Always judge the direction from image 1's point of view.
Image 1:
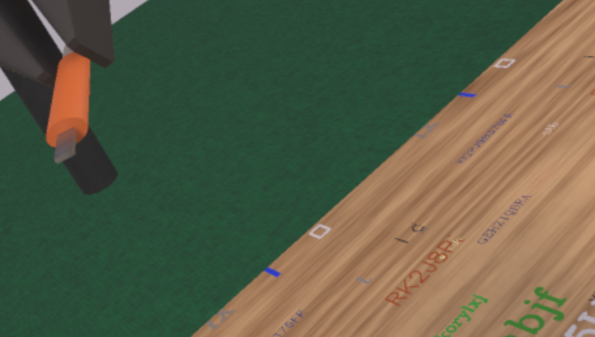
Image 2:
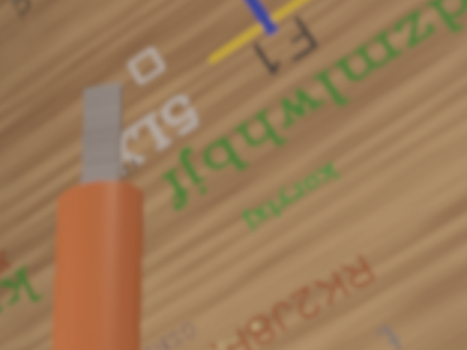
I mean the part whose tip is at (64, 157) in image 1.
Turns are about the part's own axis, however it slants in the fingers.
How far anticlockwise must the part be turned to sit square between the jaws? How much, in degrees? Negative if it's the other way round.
19
